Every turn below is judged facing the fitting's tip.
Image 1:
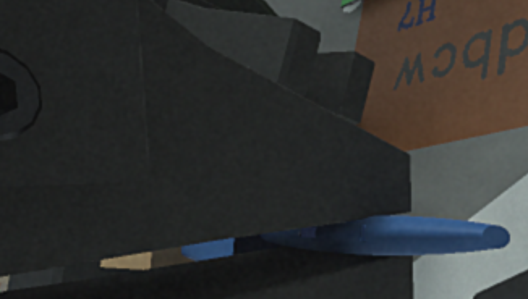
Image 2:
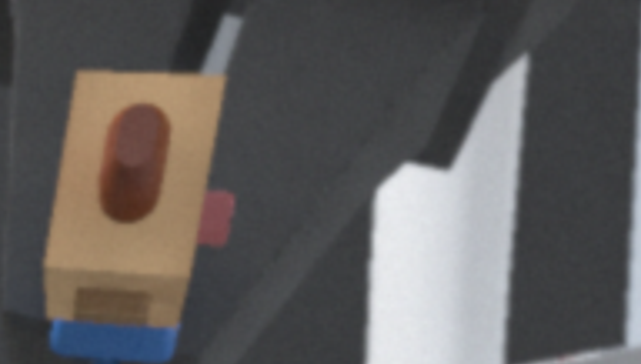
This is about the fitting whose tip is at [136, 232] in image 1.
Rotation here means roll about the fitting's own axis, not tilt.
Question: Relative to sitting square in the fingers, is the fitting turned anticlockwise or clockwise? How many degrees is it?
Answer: Anticlockwise, 10°
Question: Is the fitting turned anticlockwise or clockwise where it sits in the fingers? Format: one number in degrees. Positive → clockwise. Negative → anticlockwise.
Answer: -10
